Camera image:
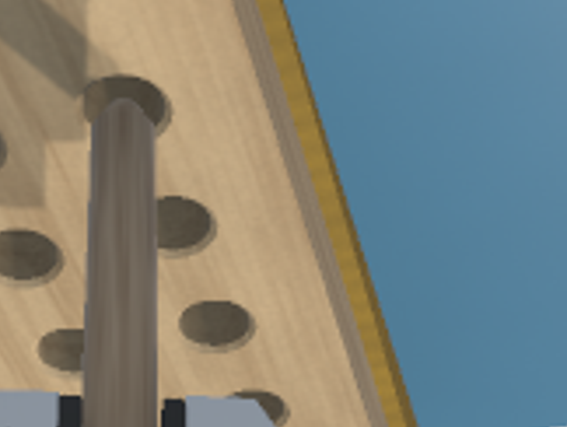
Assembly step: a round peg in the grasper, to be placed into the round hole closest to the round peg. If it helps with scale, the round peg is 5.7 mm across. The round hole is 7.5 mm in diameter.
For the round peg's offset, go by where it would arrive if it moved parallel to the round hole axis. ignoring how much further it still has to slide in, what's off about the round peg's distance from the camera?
it's too close
